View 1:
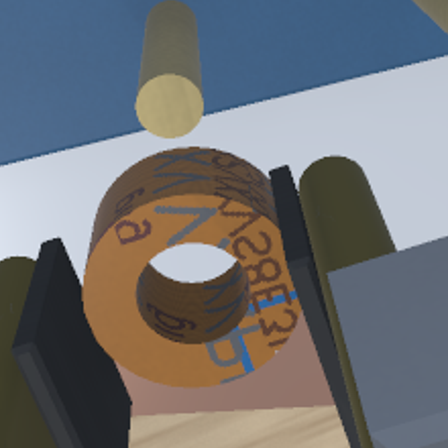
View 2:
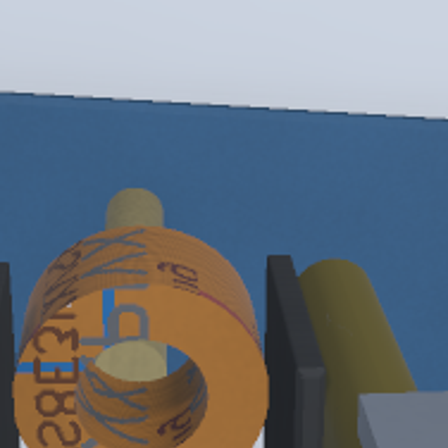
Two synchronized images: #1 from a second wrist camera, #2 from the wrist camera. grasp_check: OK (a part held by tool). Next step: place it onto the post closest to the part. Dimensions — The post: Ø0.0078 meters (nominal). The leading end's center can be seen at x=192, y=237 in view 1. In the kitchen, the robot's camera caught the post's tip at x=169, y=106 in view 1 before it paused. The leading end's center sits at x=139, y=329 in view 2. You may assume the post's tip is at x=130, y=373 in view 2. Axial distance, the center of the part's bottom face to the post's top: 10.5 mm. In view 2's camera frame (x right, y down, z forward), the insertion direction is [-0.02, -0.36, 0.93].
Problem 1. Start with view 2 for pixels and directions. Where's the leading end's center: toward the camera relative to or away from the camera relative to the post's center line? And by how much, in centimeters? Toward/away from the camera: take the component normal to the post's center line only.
Toward, 1.16 cm

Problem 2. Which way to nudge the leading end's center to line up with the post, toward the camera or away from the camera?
Away

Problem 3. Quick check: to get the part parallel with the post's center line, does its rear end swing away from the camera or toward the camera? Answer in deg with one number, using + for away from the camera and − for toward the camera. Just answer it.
2

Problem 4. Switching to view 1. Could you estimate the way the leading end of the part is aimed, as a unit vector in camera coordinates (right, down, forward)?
[-0.04, -0.33, 0.94]

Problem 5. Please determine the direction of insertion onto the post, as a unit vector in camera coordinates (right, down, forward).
[-0.05, -0.29, 0.95]

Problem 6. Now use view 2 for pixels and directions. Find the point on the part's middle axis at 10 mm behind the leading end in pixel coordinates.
x=141, y=387

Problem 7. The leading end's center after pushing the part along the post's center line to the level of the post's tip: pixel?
x=140, y=275

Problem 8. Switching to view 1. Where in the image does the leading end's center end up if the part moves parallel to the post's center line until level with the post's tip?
x=191, y=197
